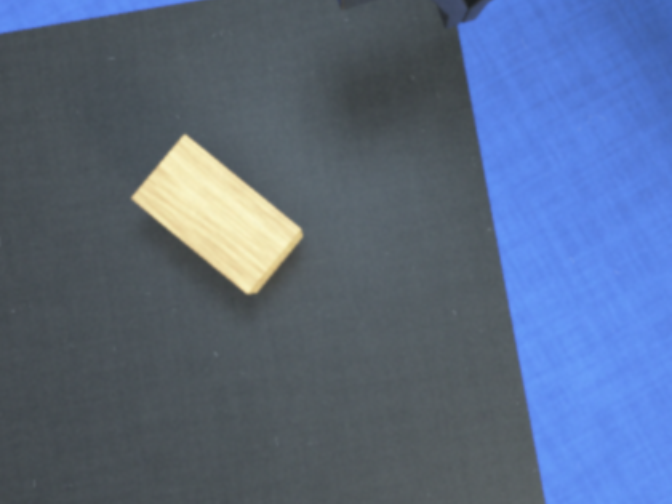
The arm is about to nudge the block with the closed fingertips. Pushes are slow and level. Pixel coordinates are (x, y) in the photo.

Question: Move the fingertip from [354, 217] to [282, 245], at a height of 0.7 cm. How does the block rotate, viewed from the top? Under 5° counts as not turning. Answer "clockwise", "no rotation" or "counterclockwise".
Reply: clockwise
